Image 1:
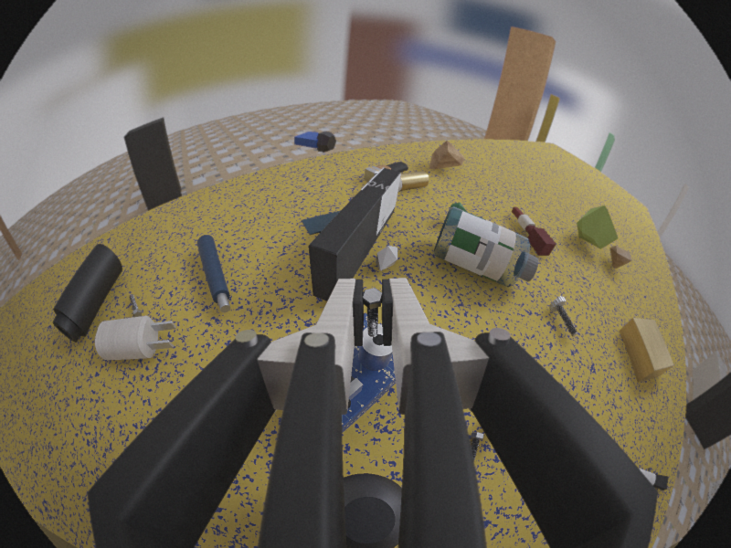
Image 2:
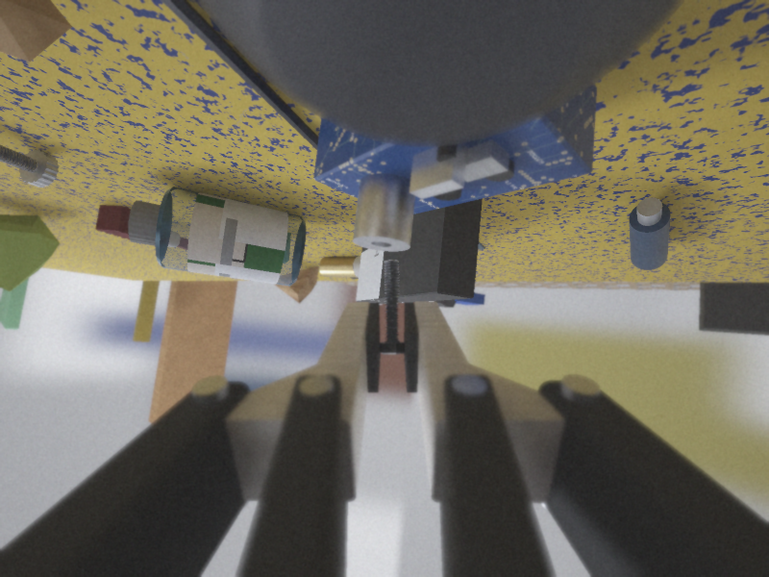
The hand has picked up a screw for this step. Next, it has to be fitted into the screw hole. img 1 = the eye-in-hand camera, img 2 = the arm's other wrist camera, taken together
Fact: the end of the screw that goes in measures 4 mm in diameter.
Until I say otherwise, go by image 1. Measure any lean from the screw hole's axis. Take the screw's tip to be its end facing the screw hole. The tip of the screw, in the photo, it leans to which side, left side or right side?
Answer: right
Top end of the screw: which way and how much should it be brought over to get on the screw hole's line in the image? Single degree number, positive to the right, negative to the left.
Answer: 6.5°
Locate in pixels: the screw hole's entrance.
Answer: (379, 339)
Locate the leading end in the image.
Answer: (372, 333)
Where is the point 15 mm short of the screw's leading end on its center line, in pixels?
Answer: (372, 310)
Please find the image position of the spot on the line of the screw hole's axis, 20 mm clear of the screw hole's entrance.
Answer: (386, 310)
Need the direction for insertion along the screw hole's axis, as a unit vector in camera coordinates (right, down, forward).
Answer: [-0.09, 0.69, 0.72]
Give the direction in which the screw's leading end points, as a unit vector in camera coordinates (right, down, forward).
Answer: [0.03, 0.70, 0.72]
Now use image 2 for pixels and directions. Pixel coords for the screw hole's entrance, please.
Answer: (381, 244)
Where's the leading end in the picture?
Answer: (391, 261)
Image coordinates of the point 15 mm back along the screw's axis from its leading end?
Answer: (392, 320)
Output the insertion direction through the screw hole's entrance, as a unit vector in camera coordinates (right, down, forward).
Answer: [0.11, -0.99, 0.08]
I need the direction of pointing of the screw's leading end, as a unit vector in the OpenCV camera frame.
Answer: [-0.01, -1.00, 0.08]
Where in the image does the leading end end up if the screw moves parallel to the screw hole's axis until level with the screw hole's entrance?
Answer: (393, 246)
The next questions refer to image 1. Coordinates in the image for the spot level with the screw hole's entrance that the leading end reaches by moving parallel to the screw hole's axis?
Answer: (371, 338)
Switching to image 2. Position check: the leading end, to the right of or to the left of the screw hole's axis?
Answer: Right
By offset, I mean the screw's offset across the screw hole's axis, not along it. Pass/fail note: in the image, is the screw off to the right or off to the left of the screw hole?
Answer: Off to the right
